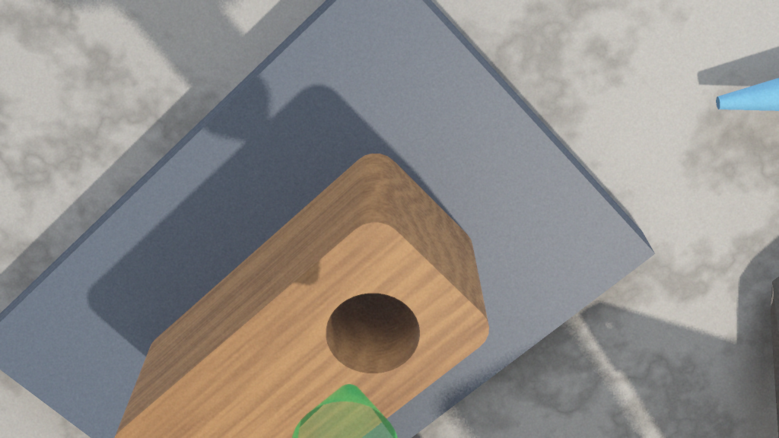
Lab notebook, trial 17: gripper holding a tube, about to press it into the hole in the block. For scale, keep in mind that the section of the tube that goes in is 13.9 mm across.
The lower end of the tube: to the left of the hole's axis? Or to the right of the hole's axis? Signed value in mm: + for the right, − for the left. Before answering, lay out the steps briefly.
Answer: Tip at (349, 394), hole at (372, 334)
Gap along the axis ≈ 19.5 mm
Pushed straight in, it lands at (352, 322)
Its miss has a component of 20.7 px to the left
Scale that way ≈ 6.27 px/mm
Offset = 20.7 / 6.27 = 3.3 mm
Answer: -3.3
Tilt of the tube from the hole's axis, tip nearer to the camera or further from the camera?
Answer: further
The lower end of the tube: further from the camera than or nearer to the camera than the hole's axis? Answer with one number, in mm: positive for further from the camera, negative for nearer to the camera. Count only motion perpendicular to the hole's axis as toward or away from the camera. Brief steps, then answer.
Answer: Tip at (349, 394), hole at (372, 334)
Gap along the axis ≈ 19.5 mm
Pushed straight in, it lands at (352, 322)
Its miss has a component of 11.1 px nearer to the camera
Scale that way ≈ 5.37 px/mm
Offset = 11.1 / 5.37 = 2.1 mm
Answer: -2.1
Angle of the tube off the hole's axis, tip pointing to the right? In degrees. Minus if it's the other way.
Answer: 1
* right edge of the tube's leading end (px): (361, 395)
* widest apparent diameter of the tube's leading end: 25 px
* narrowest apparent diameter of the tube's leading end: 21 px
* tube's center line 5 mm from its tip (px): (347, 414)
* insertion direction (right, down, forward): [-0.01, -0.42, 0.91]
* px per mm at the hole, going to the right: 6.2
